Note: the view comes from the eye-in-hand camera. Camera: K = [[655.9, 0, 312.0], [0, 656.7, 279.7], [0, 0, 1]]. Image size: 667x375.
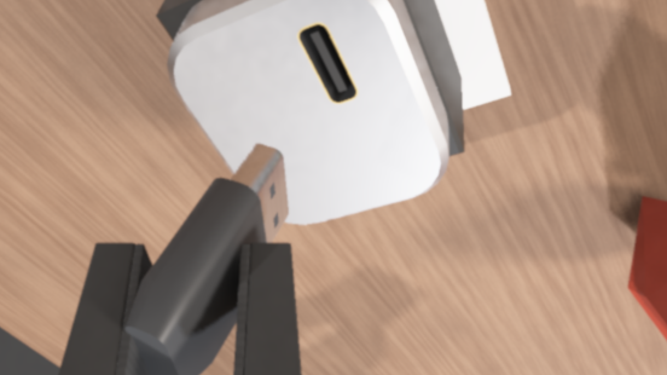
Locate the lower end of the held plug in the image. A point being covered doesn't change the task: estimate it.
(272, 181)
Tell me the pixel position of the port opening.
(328, 65)
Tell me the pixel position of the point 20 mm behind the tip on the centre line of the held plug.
(212, 273)
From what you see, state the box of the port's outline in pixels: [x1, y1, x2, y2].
[295, 21, 359, 104]
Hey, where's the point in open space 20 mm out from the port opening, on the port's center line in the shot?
(315, 130)
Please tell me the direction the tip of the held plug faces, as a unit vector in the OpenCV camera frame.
[0.41, -0.76, 0.50]
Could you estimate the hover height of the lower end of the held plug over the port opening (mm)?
30
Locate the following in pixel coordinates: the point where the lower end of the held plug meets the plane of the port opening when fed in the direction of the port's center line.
(297, 79)
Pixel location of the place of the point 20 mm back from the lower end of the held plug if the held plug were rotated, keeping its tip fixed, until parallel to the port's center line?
(249, 272)
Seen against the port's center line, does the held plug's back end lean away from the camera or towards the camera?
away
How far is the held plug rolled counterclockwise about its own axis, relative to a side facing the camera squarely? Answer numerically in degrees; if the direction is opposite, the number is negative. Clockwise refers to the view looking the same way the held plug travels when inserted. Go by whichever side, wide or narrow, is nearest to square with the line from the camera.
+26
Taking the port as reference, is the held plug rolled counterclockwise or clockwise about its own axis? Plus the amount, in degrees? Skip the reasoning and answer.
26° clockwise
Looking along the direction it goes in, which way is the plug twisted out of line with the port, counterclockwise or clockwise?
It's twisted 26° clockwise out of line.
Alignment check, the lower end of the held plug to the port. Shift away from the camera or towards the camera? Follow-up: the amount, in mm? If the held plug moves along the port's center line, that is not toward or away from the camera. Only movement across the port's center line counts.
5 mm towards
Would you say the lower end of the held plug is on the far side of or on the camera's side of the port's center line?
far side
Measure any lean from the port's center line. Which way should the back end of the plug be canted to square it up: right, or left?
It should be canted right.
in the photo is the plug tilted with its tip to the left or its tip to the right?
right
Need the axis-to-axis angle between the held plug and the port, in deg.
18
